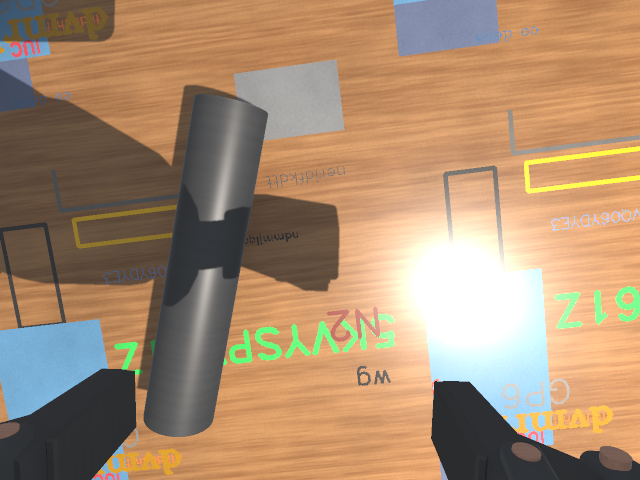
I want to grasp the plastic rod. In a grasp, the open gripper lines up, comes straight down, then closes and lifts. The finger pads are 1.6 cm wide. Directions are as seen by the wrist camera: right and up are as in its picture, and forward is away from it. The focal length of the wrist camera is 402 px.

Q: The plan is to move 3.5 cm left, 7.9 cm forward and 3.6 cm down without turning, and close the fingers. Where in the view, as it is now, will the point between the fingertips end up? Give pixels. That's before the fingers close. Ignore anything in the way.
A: (222, 410)

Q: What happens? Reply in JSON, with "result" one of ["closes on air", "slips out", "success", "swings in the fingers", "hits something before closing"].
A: {"result": "success"}

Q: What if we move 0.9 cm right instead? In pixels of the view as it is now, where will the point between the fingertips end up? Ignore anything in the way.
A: (319, 404)

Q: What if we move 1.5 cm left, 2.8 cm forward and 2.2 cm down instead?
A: (244, 434)

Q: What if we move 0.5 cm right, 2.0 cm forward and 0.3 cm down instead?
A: (304, 385)

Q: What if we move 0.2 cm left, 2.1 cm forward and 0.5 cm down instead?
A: (282, 392)
